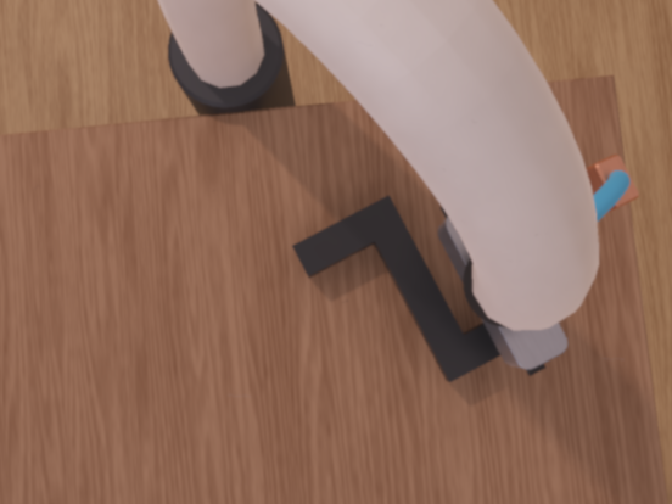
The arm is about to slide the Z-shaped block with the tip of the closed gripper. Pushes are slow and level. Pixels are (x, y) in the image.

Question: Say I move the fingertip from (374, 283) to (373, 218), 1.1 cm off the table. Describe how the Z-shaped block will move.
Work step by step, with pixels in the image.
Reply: In the image, it goes mostly up.
The center of mass is at (417, 288).
The push's line passes left of the center of mass.
Pushing up, left of the center of mass, turns it clockwise.
Answer: It slides, and turns clockwise by about 10° (seen from above).
